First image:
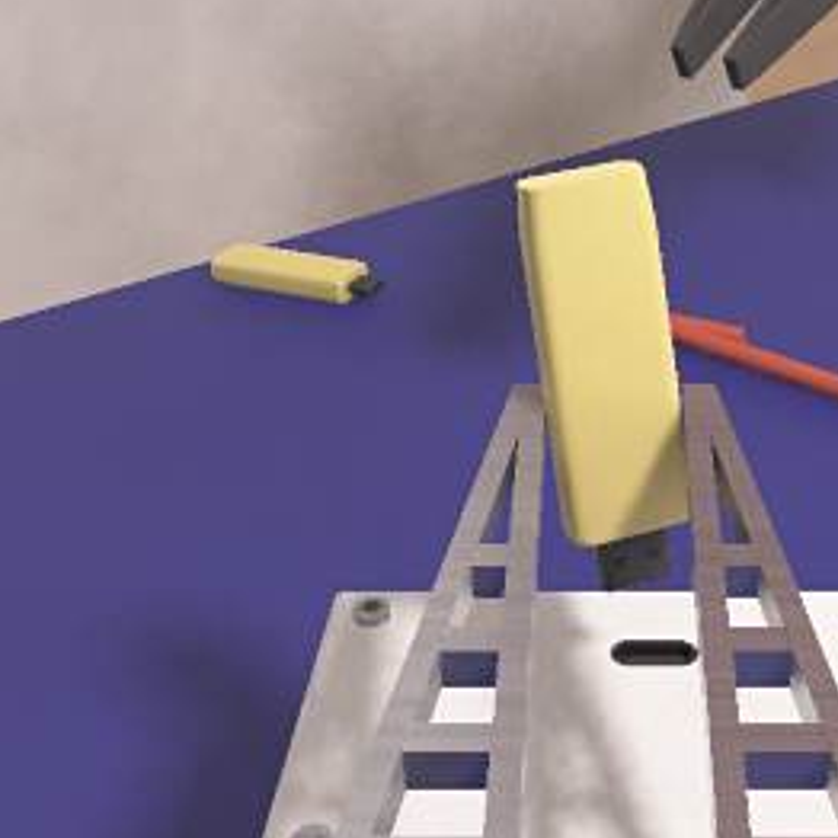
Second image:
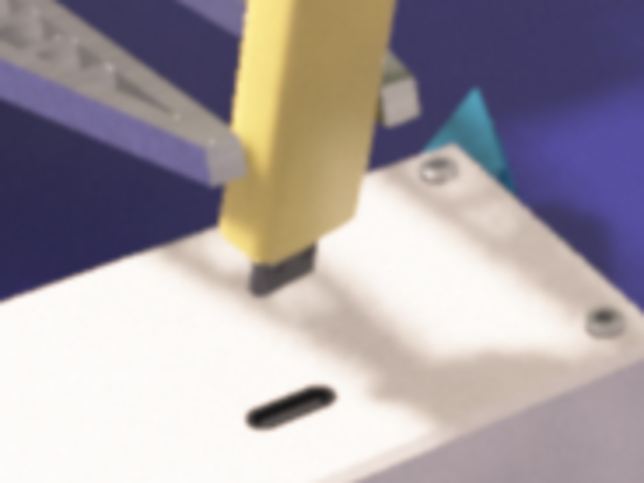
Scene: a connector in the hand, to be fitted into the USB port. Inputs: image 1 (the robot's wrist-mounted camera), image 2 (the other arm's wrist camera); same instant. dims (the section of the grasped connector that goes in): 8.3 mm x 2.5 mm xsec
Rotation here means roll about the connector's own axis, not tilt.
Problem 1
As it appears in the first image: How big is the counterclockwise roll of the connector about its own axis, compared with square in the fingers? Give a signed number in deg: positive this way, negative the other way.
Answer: 15
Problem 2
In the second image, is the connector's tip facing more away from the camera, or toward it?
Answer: away
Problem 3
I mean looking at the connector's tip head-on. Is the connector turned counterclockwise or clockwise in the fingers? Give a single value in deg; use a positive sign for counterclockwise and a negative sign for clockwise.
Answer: -15
